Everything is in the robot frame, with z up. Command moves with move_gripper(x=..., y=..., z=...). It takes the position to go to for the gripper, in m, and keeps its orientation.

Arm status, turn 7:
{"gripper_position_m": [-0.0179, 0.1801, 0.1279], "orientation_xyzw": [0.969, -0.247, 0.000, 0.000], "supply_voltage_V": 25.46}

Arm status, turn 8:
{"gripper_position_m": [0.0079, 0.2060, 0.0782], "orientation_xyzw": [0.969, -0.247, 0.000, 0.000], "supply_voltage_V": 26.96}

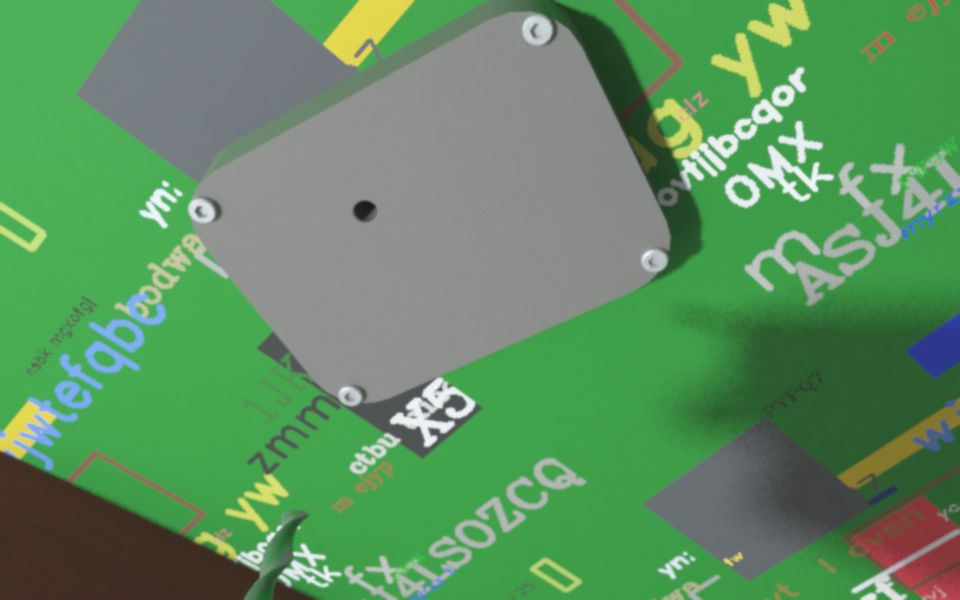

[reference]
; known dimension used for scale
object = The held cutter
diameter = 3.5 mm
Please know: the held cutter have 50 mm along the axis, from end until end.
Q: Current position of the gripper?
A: [0.0079, 0.2060, 0.0782]
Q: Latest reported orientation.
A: [0.969, -0.247, 0.000, 0.000]
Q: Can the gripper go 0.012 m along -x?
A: move_gripper(x=-0.0041, y=0.2060, z=0.0782)
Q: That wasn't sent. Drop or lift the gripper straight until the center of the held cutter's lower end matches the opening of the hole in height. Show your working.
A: Now at [0.0079, 0.2060, 0.0782]
Move by [0.0000, 0.0000, -0.0810]
x: 0.0079 + 0.0000 = 0.0079
y: 0.2060 + 0.0000 = 0.2060
z: 0.0782 - 0.0810 = -0.0028
Answer: move_gripper(x=0.0079, y=0.2060, z=-0.0028)
